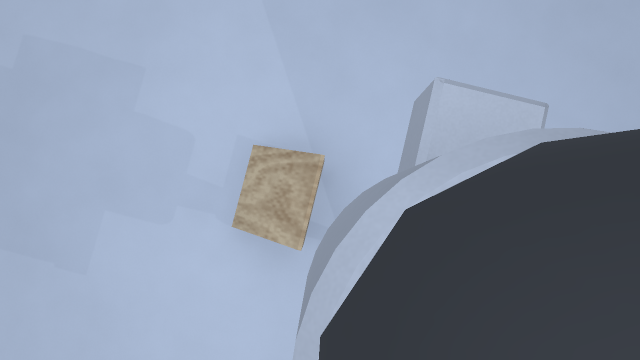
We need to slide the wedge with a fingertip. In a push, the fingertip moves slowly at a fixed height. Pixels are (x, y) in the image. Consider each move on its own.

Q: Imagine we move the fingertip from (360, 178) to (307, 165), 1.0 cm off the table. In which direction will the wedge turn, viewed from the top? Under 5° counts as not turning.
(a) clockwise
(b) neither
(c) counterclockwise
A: c

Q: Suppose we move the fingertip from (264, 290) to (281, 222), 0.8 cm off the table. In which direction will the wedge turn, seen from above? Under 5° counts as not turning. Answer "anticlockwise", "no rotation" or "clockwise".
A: no rotation

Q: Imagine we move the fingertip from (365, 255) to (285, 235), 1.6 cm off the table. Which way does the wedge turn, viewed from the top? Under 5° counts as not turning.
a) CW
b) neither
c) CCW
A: a

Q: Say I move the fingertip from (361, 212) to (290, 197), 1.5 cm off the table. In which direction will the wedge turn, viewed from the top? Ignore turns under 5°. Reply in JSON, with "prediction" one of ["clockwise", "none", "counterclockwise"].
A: {"prediction": "none"}

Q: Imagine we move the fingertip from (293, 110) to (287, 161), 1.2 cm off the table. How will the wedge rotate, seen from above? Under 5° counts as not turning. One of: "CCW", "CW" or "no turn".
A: no turn

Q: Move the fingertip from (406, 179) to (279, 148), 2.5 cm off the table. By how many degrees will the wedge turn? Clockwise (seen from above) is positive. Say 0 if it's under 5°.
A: -37

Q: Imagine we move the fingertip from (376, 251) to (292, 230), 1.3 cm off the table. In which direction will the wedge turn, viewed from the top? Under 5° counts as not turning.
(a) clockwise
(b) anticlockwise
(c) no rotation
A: a
